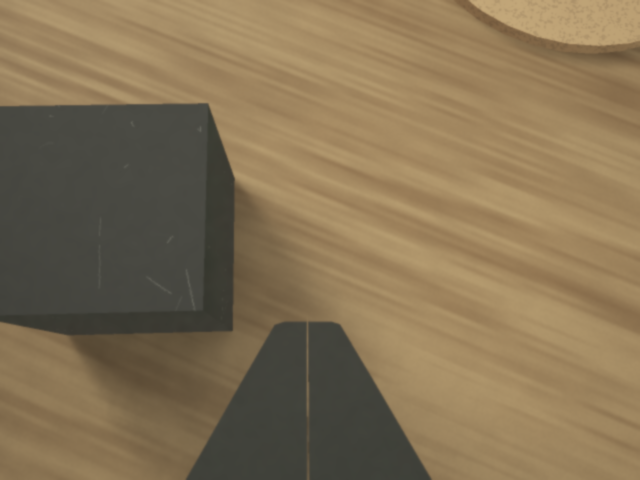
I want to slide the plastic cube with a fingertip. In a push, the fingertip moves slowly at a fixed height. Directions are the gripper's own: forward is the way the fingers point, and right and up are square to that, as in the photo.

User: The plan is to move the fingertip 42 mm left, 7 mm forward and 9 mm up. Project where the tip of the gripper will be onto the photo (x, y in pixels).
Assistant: [93, 273]

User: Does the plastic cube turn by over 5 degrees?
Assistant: Yes
